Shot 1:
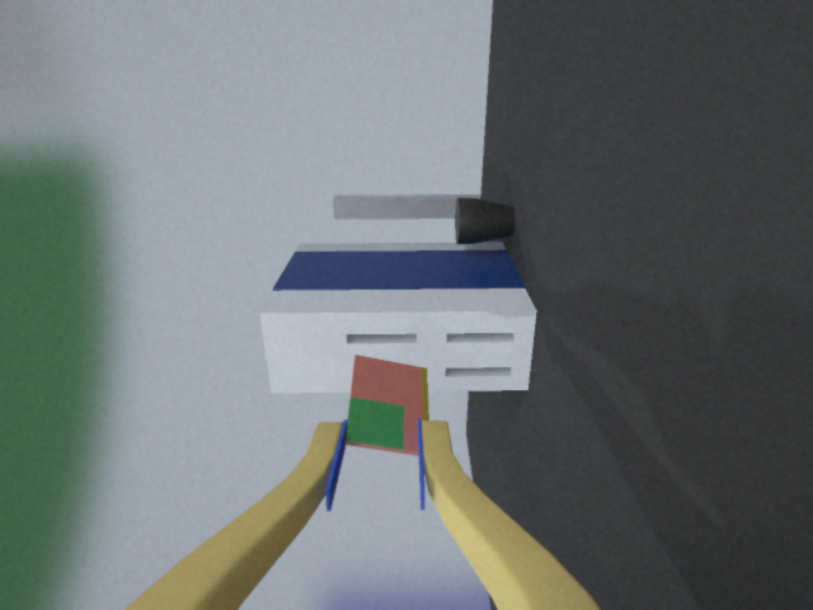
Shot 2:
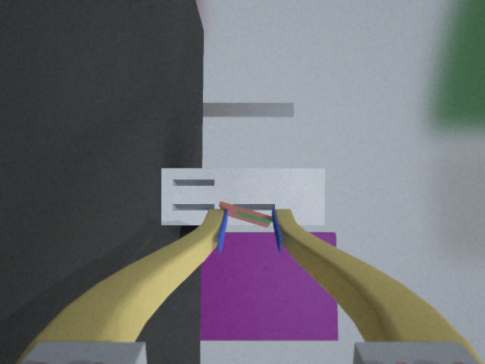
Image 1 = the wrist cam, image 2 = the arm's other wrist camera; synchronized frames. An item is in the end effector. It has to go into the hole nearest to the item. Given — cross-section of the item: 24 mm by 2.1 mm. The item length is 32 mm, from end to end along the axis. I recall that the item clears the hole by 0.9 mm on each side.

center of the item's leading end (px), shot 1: (390, 363)
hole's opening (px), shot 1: (381, 338)
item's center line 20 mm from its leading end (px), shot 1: (389, 413)
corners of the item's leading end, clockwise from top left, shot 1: (355, 354), (427, 367), (425, 371), (353, 358)
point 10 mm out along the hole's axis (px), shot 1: (380, 352)
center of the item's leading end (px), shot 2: (246, 219)
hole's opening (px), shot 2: (253, 207)
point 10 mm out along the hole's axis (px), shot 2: (254, 209)
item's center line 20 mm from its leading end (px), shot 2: (246, 214)
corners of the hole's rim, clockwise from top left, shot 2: (232, 203), (275, 203), (275, 210), (232, 210)
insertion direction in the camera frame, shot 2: [0.00, -0.01, 1.00]
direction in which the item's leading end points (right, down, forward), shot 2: [0.00, 0.26, 0.97]
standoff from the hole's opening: 0.0232 m
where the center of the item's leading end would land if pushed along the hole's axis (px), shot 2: (246, 213)
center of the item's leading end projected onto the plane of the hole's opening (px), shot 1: (392, 328)
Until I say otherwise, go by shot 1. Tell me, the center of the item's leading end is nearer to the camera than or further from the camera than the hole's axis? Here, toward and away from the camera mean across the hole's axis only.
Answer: nearer
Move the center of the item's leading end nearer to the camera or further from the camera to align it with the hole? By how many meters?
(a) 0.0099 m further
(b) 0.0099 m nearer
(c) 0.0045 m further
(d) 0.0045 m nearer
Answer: c
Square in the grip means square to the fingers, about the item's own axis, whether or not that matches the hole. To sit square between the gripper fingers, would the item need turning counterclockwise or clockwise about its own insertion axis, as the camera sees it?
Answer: Counterclockwise
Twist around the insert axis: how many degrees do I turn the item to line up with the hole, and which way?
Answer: 17°, counterclockwise
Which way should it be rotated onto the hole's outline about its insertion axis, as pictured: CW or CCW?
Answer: CCW
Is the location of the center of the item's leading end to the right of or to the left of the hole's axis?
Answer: right
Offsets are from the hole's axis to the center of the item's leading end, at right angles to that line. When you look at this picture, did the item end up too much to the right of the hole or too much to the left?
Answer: right
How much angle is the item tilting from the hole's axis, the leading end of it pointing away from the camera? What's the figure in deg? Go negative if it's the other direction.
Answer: -15
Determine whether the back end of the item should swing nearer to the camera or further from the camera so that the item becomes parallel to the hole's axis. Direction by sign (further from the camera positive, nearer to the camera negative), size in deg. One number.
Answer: -15
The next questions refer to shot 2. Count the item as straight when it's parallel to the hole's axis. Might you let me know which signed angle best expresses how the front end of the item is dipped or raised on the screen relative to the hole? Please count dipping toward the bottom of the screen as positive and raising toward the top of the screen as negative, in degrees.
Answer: +15°
